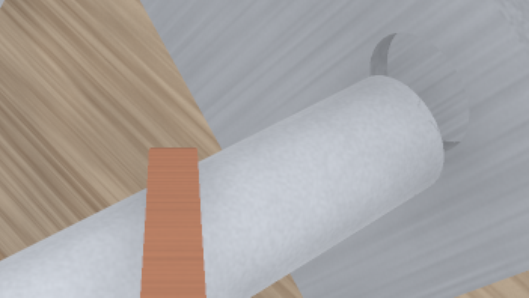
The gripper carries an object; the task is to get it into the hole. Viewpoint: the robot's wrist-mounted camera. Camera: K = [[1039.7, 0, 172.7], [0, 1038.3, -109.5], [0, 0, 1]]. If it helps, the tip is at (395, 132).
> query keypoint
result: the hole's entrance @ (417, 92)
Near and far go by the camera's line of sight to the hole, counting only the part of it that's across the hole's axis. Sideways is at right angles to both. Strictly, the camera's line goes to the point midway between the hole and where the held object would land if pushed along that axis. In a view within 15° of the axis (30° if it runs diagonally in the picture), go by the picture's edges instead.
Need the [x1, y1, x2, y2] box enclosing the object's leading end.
[350, 75, 443, 190]
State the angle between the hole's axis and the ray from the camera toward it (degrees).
47°
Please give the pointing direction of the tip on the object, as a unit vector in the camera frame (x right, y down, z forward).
[0.78, -0.24, 0.57]
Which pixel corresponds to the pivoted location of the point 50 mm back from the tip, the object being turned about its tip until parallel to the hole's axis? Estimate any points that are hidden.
(156, 266)
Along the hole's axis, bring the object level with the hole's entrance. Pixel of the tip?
(421, 117)
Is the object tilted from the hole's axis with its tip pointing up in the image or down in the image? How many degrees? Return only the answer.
0°
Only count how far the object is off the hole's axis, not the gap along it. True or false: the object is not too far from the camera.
False
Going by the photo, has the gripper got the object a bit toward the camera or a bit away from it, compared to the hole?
A bit away from the camera, 2.4 mm.
